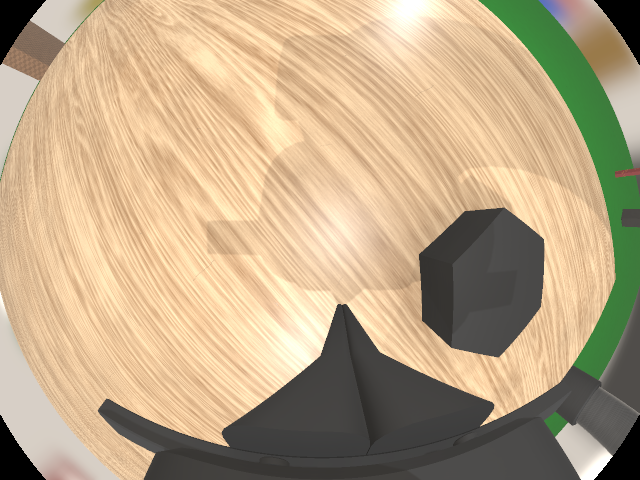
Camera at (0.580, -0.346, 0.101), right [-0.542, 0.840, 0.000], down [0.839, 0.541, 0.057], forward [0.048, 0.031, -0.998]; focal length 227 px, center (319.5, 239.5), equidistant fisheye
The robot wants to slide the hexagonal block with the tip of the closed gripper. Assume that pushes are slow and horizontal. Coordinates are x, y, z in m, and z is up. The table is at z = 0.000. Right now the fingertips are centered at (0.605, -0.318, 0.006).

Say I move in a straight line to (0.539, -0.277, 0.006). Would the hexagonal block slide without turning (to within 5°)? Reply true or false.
false

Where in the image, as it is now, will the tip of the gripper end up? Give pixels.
(478, 235)

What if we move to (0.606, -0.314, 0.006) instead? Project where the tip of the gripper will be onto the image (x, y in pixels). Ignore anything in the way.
(348, 315)
